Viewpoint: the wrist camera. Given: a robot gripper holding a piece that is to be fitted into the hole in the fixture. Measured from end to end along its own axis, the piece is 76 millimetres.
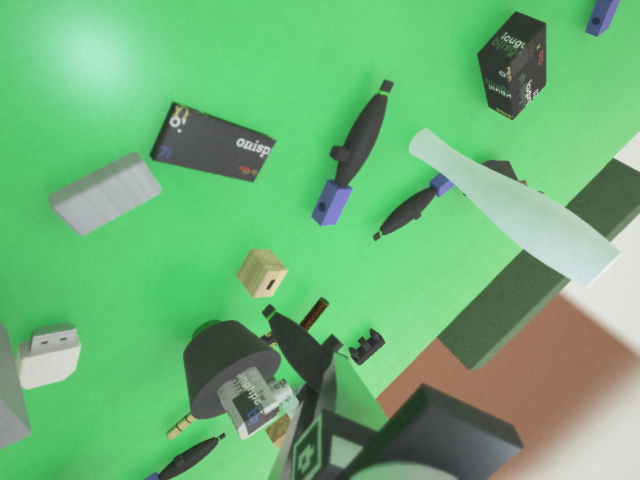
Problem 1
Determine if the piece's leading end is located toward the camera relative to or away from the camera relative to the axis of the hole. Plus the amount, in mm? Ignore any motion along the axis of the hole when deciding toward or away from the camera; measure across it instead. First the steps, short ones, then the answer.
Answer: Tip at (266, 308), hole at (270, 284)
Gap along the axis ≈ 14.0 mm
Pushed straight in, it lands at (250, 287)
Its miss has a component of 9.6 px toward the camera
Scale that way ≈ 1.08 px/mm
Offset = 9.6 / 1.08 = 8.9 mm
Answer: Toward, 8.9 mm
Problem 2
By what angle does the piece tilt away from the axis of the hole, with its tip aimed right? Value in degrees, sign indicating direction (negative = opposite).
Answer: -4
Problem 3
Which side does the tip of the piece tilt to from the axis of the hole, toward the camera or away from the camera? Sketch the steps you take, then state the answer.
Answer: If it were straight, the piece would be seen about 61° from end-on
It's seen about 56° from end-on
Its rear end leans 61 - 56 = 5° toward the camera, so its tip points away from the camera
Answer: Away
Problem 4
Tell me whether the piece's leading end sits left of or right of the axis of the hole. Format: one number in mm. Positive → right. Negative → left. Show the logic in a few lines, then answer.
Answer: Tip at (266, 308), hole at (270, 284)
Gap along the axis ≈ 14.0 mm
Pushed straight in, it lands at (250, 287)
Its miss has a component of 17.4 px left
Scale that way ≈ 2.11 px/mm
Offset = 17.4 / 2.11 = 8.2 mm
Answer: -8.2
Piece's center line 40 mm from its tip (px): (320, 372)
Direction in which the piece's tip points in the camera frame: [-0.62, -0.52, 0.59]
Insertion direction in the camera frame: [-0.59, -0.62, 0.52]
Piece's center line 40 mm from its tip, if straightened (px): (317, 379)
